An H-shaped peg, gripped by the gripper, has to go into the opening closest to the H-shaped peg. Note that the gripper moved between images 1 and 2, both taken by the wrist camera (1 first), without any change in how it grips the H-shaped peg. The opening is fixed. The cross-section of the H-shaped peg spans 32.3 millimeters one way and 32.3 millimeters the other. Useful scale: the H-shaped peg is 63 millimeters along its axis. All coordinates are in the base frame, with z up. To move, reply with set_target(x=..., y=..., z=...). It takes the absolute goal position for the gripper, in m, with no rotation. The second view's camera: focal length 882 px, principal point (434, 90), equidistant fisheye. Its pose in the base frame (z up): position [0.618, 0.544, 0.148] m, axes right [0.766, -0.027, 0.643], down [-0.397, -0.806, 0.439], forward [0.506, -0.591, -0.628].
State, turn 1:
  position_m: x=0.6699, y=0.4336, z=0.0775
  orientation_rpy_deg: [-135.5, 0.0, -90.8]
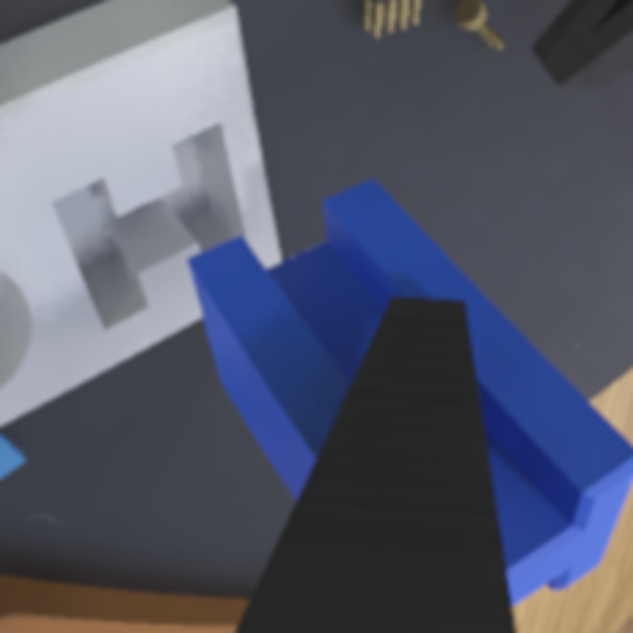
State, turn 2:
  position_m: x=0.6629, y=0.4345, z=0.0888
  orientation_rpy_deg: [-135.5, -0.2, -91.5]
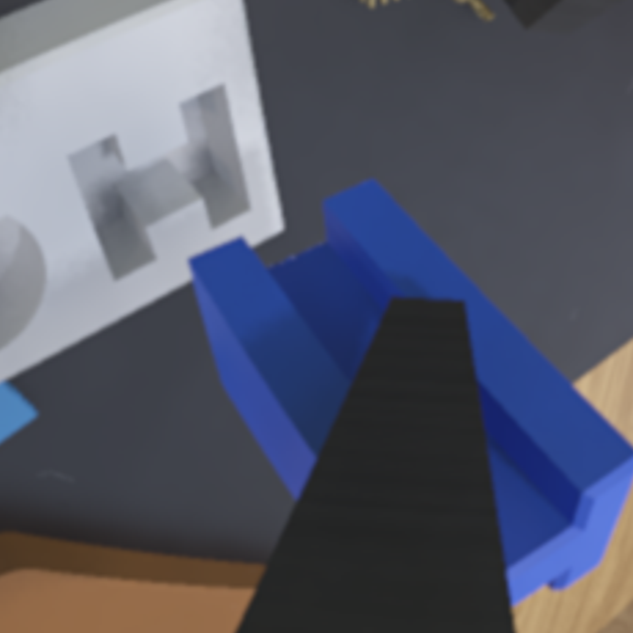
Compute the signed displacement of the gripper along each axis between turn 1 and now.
x=-0.0070, y=0.0009, z=0.0113

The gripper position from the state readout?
x=0.6629, y=0.4345, z=0.0888
